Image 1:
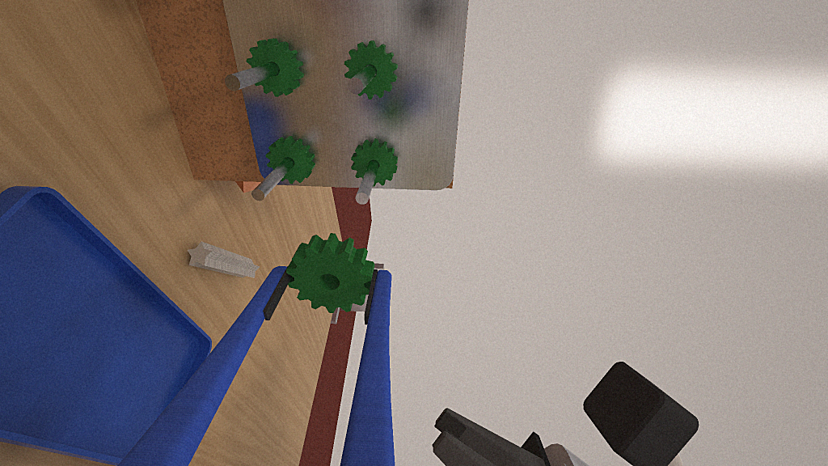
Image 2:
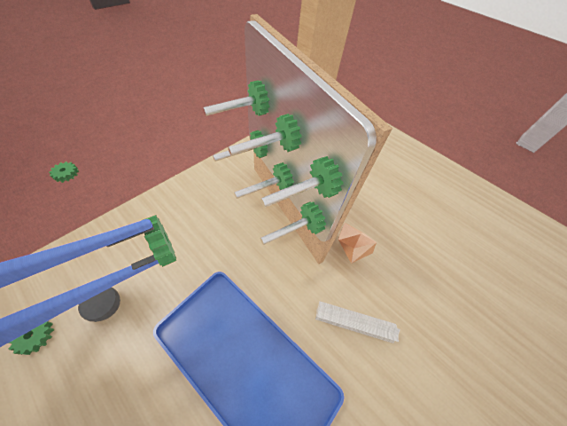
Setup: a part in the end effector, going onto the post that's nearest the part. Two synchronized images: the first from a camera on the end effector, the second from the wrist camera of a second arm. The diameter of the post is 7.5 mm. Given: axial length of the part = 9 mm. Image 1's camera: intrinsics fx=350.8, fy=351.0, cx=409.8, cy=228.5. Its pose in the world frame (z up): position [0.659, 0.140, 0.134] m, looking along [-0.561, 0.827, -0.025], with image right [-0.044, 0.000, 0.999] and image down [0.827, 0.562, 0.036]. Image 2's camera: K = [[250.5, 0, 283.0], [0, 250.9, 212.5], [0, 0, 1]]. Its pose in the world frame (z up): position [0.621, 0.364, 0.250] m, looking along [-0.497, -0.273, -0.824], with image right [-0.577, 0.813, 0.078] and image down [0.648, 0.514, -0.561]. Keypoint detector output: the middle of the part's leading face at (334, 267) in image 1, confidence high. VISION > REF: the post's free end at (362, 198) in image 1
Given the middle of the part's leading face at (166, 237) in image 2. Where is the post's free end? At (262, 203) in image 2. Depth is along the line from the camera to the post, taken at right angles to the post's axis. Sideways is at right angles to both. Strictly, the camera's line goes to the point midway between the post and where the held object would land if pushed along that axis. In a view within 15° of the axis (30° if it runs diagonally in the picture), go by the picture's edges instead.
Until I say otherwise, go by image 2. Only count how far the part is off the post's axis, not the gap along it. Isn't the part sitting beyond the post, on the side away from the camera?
Yes
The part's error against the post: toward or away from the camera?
Away
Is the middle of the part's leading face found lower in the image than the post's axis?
No
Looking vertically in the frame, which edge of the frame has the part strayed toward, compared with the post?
The top edge
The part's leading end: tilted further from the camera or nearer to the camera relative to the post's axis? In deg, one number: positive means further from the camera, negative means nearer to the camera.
0
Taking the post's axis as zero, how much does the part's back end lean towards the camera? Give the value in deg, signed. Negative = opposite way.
0
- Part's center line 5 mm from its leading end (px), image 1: (331, 275)
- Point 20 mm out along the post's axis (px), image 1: (356, 215)
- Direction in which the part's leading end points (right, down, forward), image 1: [0.05, -0.53, 0.85]
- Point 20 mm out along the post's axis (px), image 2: (237, 213)
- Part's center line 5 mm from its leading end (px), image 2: (158, 241)
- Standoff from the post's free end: 68.7 mm
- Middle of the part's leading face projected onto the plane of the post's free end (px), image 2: (260, 200)
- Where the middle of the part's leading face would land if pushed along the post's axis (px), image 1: (361, 193)
